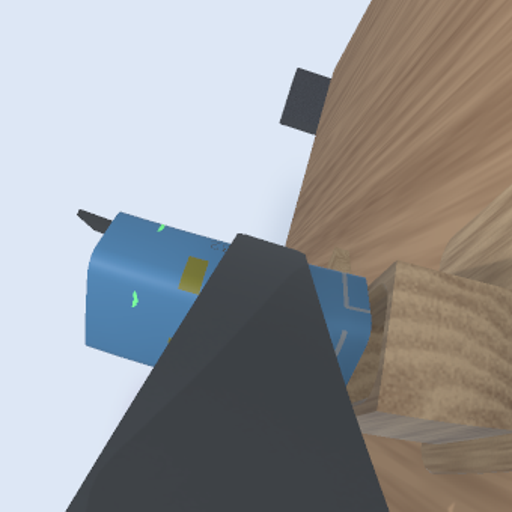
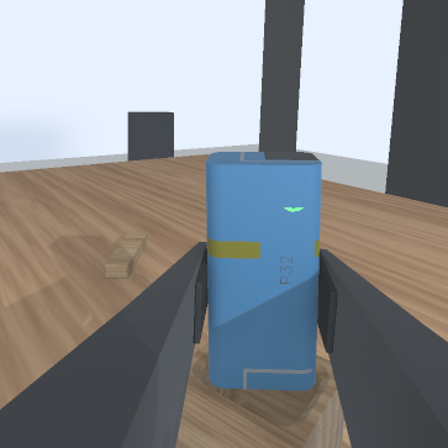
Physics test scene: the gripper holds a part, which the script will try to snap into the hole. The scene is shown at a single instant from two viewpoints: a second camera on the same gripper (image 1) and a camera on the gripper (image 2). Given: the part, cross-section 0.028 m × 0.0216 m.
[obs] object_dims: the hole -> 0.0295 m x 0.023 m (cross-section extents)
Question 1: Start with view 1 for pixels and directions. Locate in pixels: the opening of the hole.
x=355, y=351

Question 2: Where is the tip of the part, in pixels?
x=348, y=344

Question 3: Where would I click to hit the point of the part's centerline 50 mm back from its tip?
x=134, y=289

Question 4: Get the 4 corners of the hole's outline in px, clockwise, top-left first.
x=342, y=321, x=386, y=286, x=371, y=391, x=327, y=406

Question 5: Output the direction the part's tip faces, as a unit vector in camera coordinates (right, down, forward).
[0.96, 0.27, 0.11]

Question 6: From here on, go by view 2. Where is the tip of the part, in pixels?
x=261, y=360

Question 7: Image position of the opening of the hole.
x=260, y=371

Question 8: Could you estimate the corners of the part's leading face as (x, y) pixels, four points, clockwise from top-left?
x=214, y=336, x=306, y=338, x=318, y=391, x=207, y=388

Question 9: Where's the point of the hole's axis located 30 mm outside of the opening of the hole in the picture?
x=265, y=268

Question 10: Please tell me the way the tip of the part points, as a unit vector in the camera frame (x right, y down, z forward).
[0.01, 0.99, 0.14]

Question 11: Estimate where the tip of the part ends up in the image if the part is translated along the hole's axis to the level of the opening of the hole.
x=260, y=366

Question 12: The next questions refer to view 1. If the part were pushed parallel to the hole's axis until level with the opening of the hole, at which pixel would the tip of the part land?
x=354, y=345

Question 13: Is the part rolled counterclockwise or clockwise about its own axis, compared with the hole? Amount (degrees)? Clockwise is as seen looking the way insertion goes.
counterclockwise, 32°

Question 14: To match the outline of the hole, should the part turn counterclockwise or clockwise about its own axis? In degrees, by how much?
clockwise, 32°

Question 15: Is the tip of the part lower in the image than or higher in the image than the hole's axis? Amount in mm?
higher, 1.4 mm

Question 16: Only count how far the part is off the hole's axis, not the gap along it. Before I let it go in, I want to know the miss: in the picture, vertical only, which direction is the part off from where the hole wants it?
Up

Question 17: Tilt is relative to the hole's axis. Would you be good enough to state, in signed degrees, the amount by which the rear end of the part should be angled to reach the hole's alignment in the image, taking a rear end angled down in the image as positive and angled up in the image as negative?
-2°

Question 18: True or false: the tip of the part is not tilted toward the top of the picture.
False

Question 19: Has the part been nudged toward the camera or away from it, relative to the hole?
Away from it

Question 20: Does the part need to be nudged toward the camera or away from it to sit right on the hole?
Toward it

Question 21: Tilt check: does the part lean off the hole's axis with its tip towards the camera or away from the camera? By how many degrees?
towards, 1°
